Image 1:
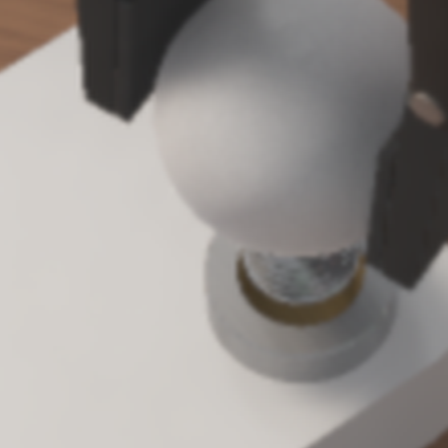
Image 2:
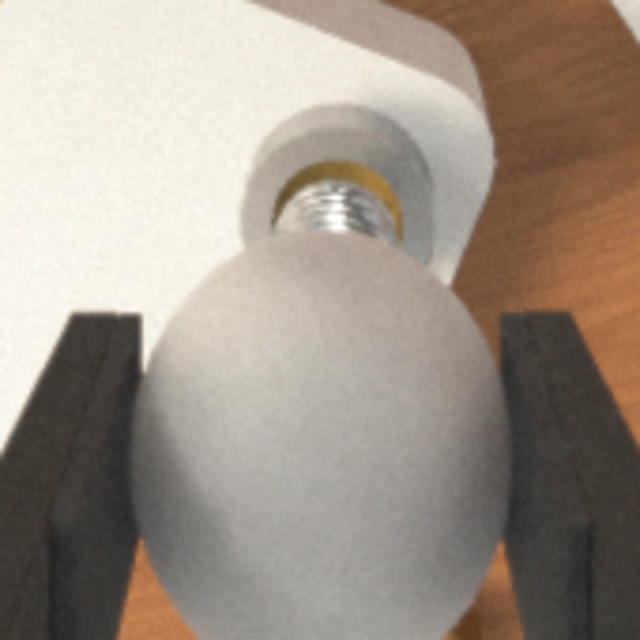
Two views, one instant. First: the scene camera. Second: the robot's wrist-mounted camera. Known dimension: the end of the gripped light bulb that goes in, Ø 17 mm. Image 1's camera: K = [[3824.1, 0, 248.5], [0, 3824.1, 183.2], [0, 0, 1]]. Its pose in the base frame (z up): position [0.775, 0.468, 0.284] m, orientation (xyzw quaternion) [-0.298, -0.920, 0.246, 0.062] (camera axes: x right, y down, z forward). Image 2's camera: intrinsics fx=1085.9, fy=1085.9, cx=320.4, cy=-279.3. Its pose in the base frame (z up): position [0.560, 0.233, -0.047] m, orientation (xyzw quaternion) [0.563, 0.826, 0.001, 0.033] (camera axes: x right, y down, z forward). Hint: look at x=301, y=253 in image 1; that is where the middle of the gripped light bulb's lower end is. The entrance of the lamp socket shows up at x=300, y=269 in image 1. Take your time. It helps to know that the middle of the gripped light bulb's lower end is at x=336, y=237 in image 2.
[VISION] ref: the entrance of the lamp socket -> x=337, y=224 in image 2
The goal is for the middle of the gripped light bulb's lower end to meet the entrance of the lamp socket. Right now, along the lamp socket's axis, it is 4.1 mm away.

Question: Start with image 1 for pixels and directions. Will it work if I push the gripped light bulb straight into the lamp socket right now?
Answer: Yes. It's lined up and straight, so guide it straight in.

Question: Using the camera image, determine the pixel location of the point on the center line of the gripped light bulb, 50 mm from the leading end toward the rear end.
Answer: x=293, y=71

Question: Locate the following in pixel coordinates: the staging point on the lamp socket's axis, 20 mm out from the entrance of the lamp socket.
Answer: x=297, y=200

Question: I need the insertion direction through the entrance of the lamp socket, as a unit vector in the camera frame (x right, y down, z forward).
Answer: [0.03, 0.49, 0.87]

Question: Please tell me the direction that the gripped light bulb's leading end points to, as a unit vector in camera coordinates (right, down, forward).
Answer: [0.03, 0.49, 0.87]

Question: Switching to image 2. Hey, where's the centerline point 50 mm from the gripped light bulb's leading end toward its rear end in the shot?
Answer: x=314, y=523

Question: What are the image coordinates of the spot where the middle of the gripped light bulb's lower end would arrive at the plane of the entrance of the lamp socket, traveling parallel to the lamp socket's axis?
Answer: x=337, y=222

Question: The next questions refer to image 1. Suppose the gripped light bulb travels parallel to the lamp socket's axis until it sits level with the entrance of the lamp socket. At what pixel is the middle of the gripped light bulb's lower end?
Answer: x=302, y=267

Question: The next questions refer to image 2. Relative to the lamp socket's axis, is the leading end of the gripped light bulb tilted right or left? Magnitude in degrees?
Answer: 0°
